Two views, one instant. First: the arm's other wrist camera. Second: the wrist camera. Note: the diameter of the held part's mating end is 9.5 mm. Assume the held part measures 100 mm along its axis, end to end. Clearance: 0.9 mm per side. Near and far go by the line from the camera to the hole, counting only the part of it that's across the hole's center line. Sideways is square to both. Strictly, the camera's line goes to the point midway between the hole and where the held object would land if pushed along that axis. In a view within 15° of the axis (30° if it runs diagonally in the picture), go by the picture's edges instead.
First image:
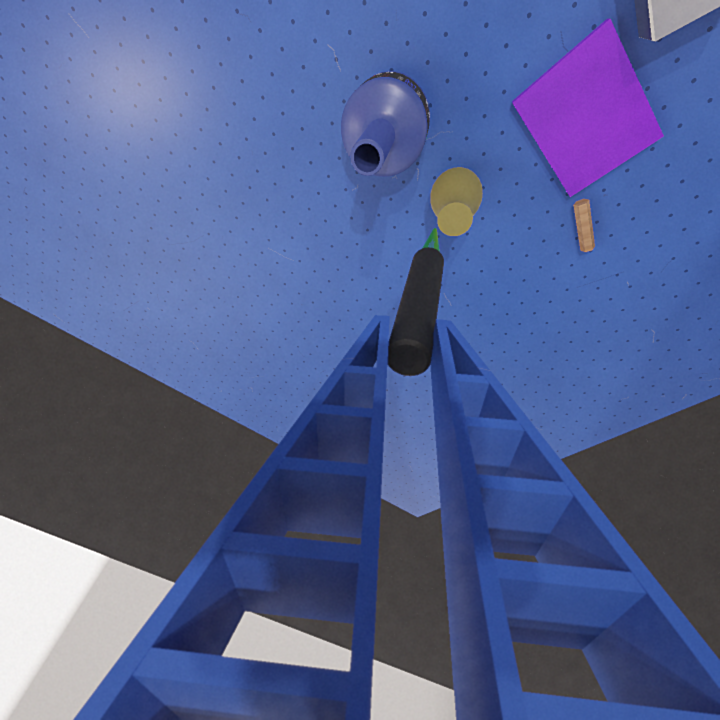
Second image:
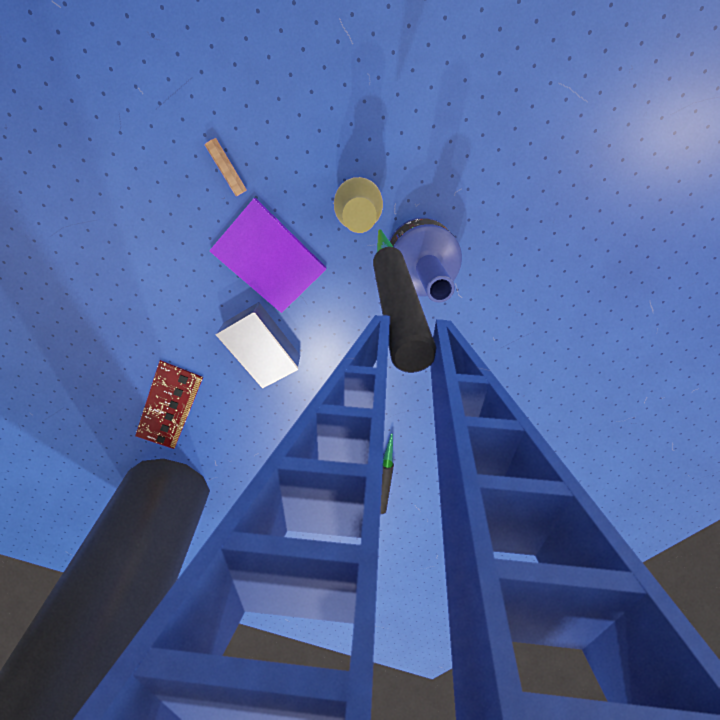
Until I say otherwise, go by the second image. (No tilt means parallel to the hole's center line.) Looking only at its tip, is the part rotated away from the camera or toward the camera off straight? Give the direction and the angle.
Toward the camera, 5°
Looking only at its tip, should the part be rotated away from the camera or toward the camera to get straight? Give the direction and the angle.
Away from the camera, 5°
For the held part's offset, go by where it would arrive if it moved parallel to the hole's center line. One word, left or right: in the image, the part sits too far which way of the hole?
left
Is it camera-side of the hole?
Yes.
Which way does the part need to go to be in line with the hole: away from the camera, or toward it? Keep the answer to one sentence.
It needs to go away from the camera.
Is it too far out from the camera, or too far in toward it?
Too far in toward the camera, 40.7 mm.
